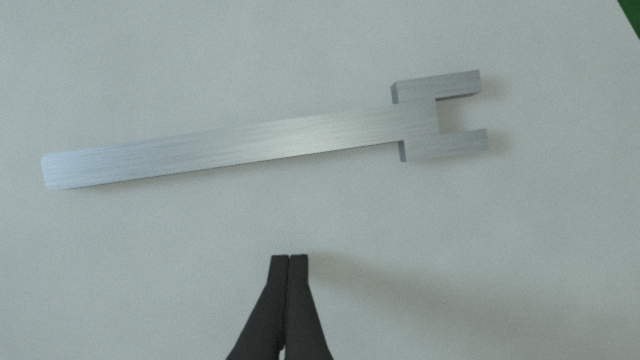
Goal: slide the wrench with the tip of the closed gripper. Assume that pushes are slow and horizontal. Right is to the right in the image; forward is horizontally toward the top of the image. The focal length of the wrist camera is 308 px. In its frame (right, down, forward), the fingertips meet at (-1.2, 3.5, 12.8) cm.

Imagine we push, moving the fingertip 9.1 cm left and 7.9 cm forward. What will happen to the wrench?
It slides, and turns clockwise by about 25° (seen from above).

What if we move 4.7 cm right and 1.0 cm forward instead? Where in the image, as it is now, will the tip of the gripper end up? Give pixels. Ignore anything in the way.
(404, 239)
